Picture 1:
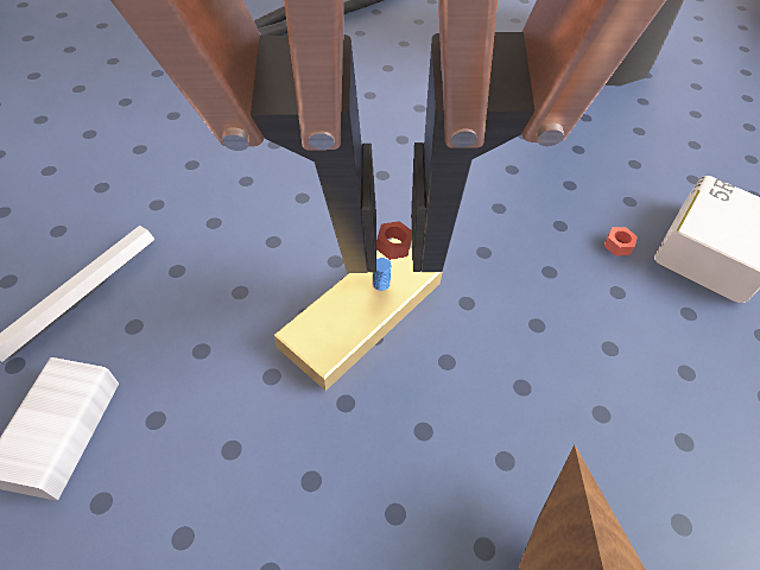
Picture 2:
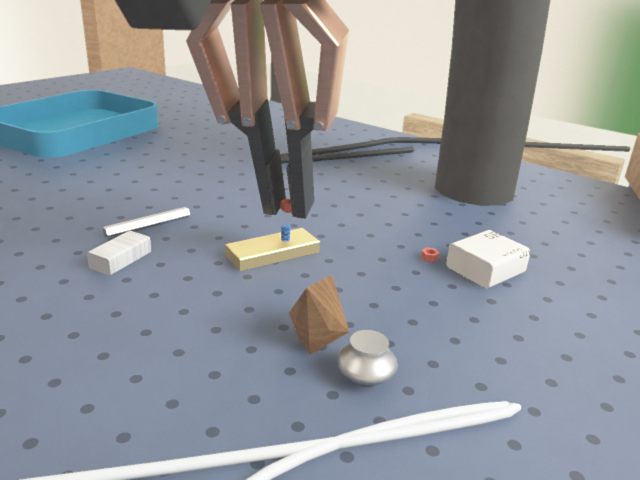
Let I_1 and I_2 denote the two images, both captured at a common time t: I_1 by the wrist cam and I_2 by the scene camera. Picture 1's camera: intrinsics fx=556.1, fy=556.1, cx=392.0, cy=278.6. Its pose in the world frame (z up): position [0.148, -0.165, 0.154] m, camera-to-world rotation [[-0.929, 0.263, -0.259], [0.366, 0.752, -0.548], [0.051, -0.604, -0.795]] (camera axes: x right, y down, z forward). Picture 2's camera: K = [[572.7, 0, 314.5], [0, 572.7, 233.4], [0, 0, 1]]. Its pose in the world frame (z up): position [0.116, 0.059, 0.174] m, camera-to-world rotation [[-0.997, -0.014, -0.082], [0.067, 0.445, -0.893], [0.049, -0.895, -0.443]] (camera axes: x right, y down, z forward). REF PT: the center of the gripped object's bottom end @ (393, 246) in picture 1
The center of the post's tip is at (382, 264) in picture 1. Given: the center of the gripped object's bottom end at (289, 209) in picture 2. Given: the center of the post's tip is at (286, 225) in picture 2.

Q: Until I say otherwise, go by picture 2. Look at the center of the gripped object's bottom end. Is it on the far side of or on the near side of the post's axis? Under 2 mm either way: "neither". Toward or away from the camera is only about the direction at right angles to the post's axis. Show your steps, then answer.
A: Picture 2: leading end at (289, 209), post at (286, 225)
Picture 1: leading end at (393, 246), post at (382, 264)
Let g be the gap along the axis, d the offset away from picture 2's camera, and s the offset to the right in picture 2
s ≈ 1.6 mm
In picture 2 it looks 9.5 mm out along the axis: 0.9 g + 0.43 d = 9.5
In picture 1 it looks 5.4 mm out along the axis: 0.63 g + 0.73 d + 0.28 s = 5.4
Solving: g = 12.4 mm, d = -4.0 mm
Final answer: Near side
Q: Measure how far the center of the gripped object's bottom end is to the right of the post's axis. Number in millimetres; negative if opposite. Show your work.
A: Leading end at (289, 209), post at (286, 225)
Gap along the axis ≈ 12.3 mm
Pushed straight on, it lands at (288, 227)
Its miss has a component of 2.5 px right
Scale that way ≈ 1.6 px/mm
Offset = 2.5 / 1.6 = 1.6 mm
Final answer: 1.6
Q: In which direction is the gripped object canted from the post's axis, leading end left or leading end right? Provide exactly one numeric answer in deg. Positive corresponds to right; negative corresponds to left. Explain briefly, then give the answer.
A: Leading end at (289, 209)
10 mm back along its center line: (290, 194)
If it were straight, that would be at (289, 194)
The difference has a component of 1.3 px right
At about 1.66 px/mm, that's 1.3 / 1.66 = 0.8 mm
Its top leans asin(0.8 / 10) = 5° that way, so its leading end points left
Final answer: -5
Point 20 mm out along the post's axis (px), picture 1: (384, 220)
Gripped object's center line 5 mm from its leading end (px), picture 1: (395, 235)
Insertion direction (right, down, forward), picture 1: [-0.05, 0.60, 0.80]
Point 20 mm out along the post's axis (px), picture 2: (286, 195)
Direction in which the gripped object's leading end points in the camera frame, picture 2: [-0.13, 0.88, 0.46]
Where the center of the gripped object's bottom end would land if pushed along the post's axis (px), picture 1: (391, 272)
